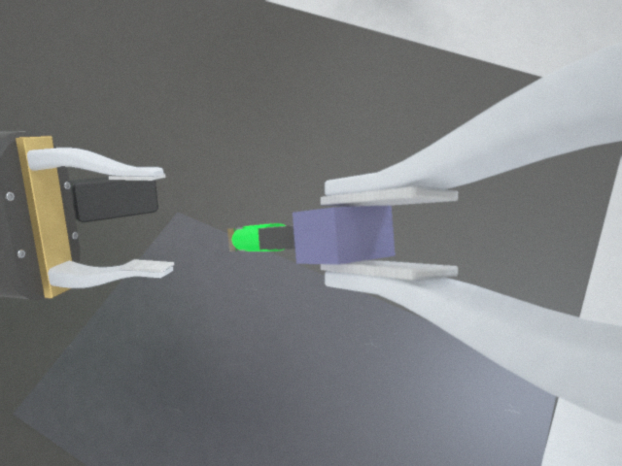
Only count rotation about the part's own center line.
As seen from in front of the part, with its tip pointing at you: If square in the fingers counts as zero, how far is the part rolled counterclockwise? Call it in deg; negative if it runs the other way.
-4
